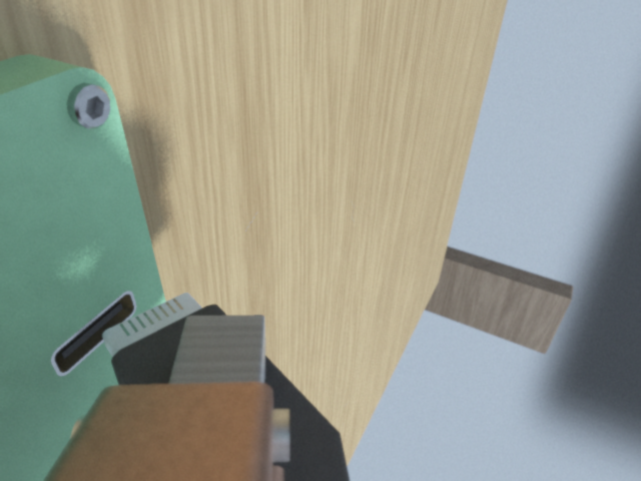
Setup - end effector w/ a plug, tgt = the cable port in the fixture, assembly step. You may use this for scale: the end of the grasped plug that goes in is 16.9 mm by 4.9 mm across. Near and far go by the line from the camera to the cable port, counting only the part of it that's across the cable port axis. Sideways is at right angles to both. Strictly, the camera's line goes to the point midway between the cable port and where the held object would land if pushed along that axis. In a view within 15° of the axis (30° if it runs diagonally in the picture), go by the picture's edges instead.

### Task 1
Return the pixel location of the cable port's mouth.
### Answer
(97, 331)
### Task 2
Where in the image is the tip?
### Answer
(149, 319)
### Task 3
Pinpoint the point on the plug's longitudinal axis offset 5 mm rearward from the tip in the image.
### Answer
(161, 335)
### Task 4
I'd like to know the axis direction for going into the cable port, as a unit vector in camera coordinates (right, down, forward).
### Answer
[-0.89, -0.30, 0.35]
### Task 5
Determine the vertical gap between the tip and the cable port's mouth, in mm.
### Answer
7
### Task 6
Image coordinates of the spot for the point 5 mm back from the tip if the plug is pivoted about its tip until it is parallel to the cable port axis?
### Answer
(170, 328)
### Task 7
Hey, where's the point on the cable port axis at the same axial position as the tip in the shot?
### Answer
(124, 344)
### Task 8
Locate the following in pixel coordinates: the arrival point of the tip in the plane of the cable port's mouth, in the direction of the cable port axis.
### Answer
(122, 306)
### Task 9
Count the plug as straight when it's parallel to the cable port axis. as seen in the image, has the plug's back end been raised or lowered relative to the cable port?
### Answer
it's been lowered.
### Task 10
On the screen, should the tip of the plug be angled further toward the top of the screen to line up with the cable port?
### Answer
No
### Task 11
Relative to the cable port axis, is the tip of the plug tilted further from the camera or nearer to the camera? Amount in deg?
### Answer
11° further
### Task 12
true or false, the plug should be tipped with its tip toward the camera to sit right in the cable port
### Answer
true
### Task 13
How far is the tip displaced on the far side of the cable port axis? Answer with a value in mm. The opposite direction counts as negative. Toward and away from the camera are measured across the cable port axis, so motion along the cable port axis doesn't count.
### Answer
3
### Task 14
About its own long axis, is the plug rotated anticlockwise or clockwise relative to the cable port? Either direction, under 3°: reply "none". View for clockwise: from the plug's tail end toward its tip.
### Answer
none
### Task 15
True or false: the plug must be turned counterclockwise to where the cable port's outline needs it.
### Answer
True
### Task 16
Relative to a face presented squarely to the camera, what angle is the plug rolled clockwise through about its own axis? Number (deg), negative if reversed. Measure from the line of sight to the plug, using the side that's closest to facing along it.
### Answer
16
